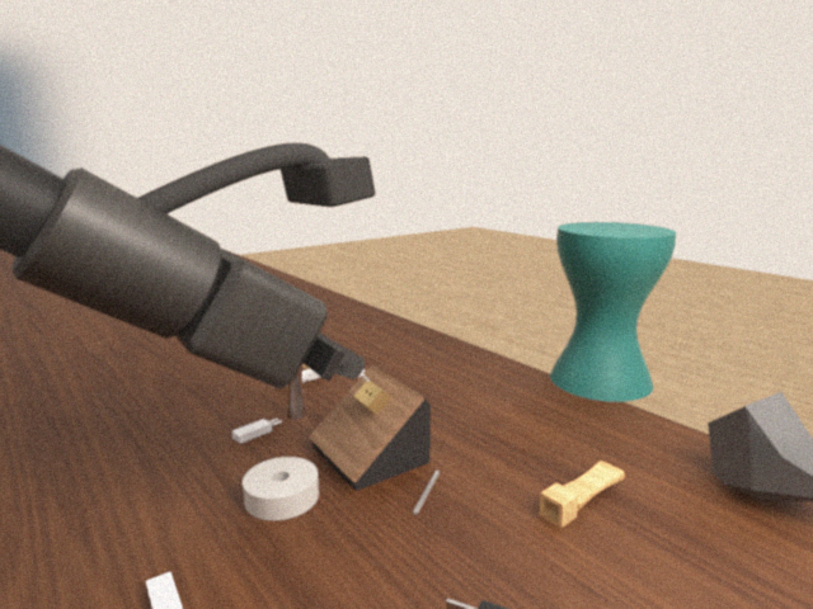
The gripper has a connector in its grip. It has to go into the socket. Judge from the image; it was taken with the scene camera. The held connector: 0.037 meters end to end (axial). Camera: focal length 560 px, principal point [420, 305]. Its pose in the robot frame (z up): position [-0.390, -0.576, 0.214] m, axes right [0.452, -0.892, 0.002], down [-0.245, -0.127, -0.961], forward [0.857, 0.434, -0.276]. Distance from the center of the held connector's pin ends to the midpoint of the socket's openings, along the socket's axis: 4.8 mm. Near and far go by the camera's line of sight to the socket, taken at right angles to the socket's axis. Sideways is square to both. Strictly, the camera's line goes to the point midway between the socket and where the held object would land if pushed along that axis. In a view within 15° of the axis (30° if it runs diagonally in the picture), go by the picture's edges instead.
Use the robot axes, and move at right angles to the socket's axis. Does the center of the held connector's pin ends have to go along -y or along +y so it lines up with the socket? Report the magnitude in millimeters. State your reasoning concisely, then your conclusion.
Move down in the image ≈ 5.4 mm, along [-0.63, 0.46, -0.63]
Move farther from the camera ≈ -5.1 mm, along [0.54, 0.84, 0.07]
y: 5.4 × 0.46 + -5.1 × 0.84 = -1.8 mm
Final answer: -y, 1.8 mm
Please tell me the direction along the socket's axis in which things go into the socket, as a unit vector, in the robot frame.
[0.56, -0.30, -0.77]
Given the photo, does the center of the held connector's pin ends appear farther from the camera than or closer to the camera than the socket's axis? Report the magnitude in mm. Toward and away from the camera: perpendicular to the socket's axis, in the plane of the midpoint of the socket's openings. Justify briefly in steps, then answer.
Tip at [366, 380], socket at [367, 392]
Gap along the axis ≈ 4.8 mm
Pushed straight in, it lands at [370, 384]
Its miss has a component of 4.4 px farther from the camera
Scale that way ≈ 0.86 px/mm
Offset = 4.4 / 0.86 = 5.1 mm
Final answer: Farther, 5.1 mm
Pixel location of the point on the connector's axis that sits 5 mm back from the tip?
[362, 376]
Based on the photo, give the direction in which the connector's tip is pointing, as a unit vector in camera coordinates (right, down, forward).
[0.52, 0.65, 0.56]
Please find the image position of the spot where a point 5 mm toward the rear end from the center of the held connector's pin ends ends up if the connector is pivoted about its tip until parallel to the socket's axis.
[362, 376]
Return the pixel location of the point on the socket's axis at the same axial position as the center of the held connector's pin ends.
[363, 389]
